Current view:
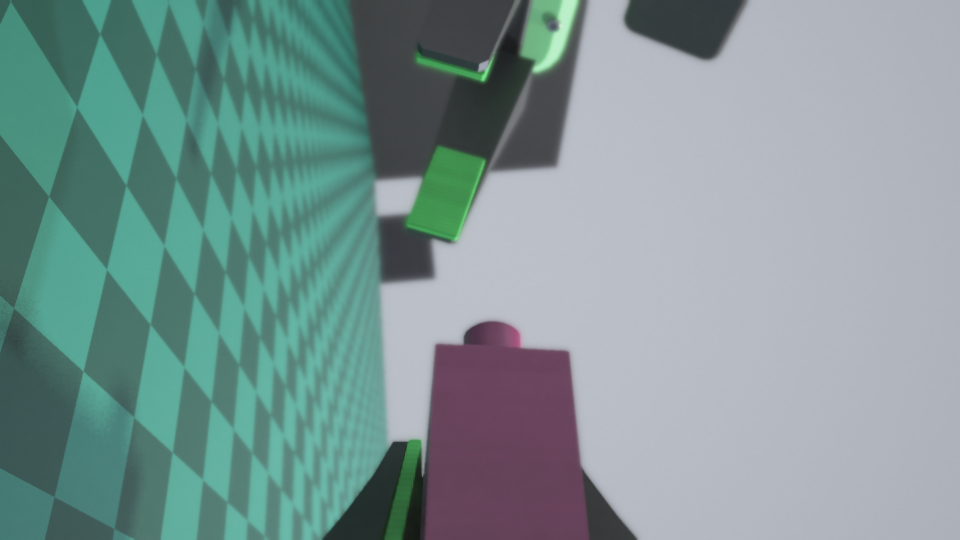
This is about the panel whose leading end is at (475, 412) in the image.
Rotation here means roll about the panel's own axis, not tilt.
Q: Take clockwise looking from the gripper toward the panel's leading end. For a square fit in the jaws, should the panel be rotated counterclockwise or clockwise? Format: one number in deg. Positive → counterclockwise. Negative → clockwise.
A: 6
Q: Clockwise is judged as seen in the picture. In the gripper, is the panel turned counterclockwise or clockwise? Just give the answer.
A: Clockwise
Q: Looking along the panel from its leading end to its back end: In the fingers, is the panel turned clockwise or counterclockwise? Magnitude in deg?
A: Counterclockwise, 6 degrees
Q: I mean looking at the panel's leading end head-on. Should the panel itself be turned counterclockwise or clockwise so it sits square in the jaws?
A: Clockwise
